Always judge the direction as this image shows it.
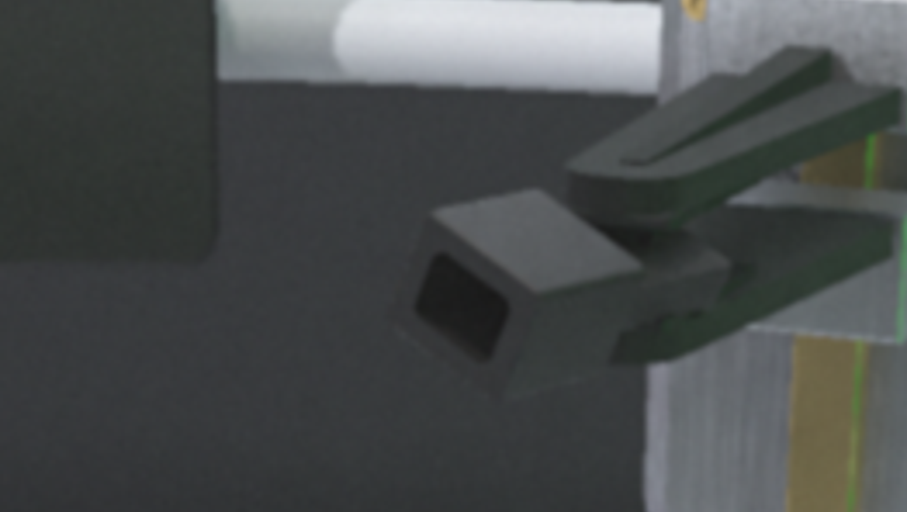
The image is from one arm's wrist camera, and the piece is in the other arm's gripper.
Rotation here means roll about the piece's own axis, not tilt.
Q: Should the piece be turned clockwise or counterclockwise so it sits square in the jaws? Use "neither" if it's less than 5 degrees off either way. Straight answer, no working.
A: Counterclockwise
